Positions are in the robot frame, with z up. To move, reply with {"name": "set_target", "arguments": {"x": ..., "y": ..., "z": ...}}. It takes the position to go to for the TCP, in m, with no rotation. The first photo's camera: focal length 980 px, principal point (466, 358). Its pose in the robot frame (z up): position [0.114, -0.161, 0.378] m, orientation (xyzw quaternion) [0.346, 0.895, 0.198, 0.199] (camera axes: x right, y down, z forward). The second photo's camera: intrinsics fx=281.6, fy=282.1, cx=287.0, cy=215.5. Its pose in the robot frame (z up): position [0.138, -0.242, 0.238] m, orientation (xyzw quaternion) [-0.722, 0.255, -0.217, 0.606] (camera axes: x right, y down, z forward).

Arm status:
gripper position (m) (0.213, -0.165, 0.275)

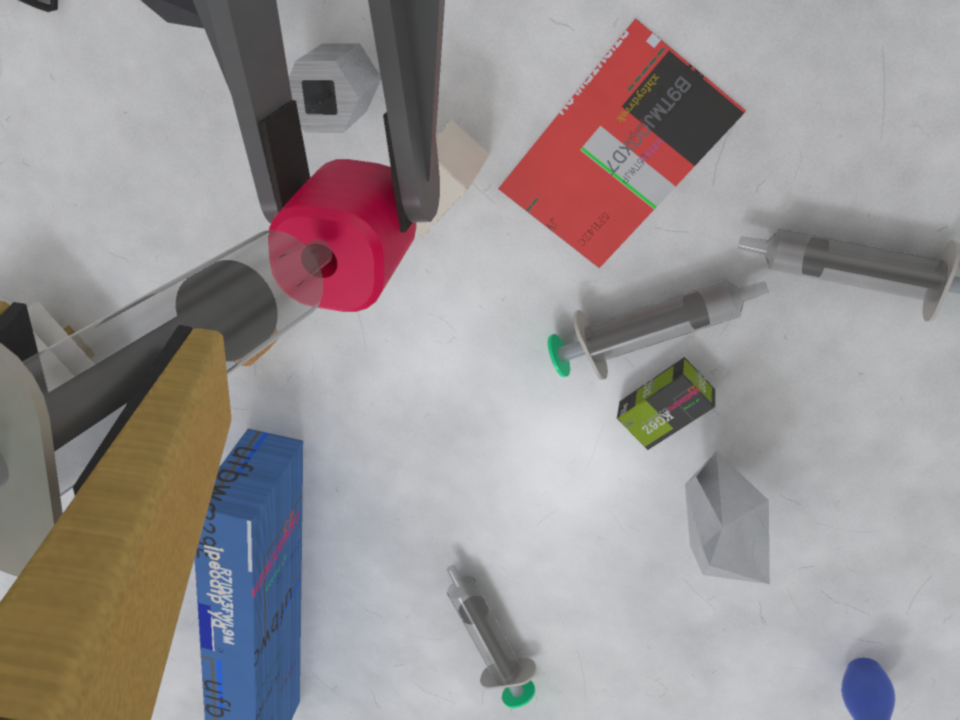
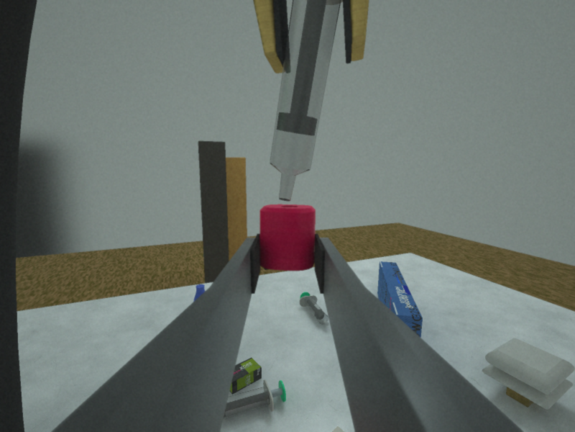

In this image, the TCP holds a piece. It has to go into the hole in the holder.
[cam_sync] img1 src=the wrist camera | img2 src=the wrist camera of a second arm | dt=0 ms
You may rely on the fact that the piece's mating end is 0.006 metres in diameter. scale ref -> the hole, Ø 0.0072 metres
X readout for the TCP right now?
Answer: 0.213
